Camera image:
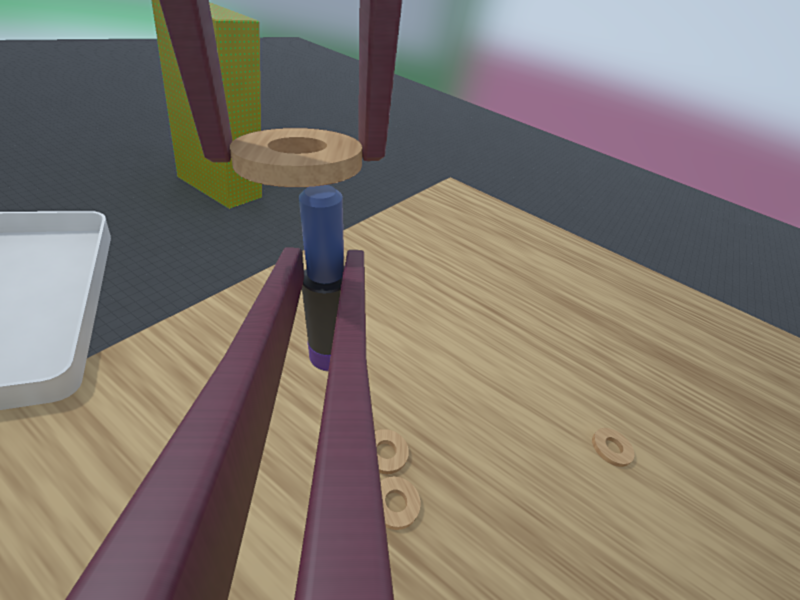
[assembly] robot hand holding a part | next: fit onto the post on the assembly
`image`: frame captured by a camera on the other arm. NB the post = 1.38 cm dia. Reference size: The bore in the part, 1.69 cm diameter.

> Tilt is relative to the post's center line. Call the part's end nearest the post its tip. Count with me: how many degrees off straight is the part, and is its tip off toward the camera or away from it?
5 degrees, toward the camera.
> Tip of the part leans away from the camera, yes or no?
No
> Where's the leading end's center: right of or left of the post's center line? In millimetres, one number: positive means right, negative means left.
-5.7
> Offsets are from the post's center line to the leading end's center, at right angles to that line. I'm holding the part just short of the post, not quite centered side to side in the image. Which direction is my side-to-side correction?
Rightward.
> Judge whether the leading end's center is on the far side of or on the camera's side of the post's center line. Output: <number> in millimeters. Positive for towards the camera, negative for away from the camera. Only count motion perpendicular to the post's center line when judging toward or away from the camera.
2.2
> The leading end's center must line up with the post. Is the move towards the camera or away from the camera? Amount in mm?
2.2 mm away
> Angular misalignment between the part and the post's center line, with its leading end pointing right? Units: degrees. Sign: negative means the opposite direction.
-1
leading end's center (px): (299,164)
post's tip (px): (320,191)
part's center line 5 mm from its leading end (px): (297,147)
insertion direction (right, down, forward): [-0.06, 0.75, 0.65]
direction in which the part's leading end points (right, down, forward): [-0.06, 0.81, 0.58]
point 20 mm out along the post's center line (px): (316,127)
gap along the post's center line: 9.9 mm
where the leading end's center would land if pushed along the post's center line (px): (302,195)
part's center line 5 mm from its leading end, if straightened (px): (297,148)
